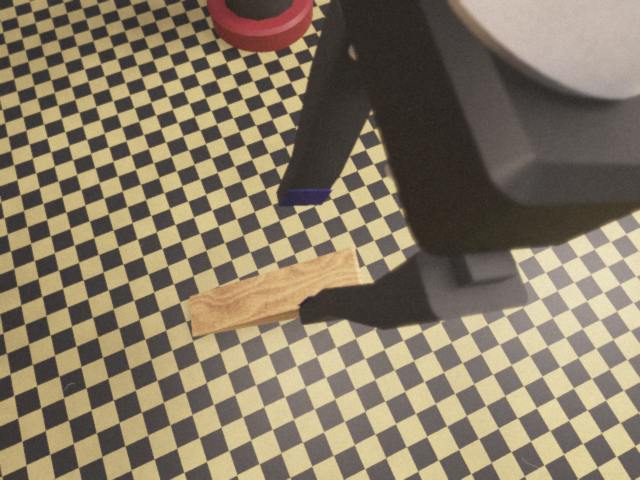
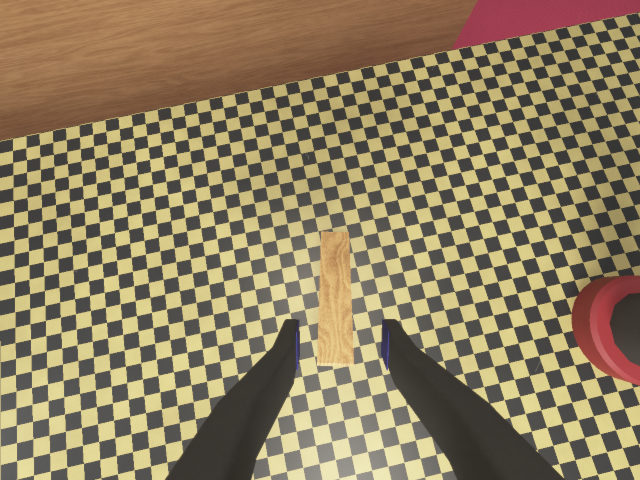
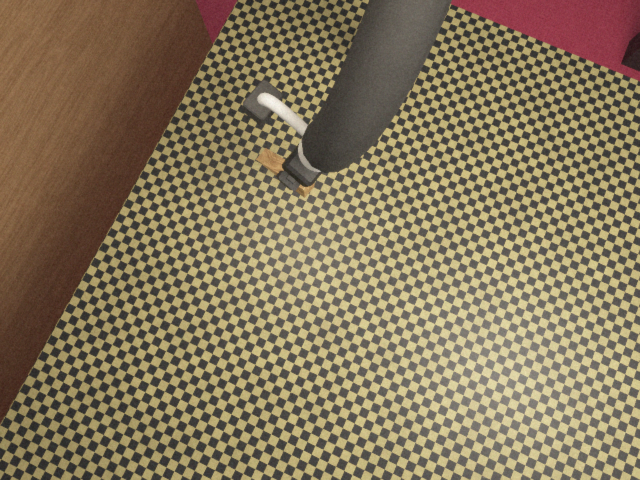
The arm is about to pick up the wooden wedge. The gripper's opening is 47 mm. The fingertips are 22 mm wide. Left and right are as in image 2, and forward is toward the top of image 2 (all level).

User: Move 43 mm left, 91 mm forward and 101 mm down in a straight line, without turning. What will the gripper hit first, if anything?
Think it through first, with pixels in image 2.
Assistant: Path of the gripper's tip: (340, 336) to (290, 224)
Height above the table: 90 mm to -11 mm
After 103 mm, a finger hits the wooden wedge at (328, 257).
Answer: The wooden wedge
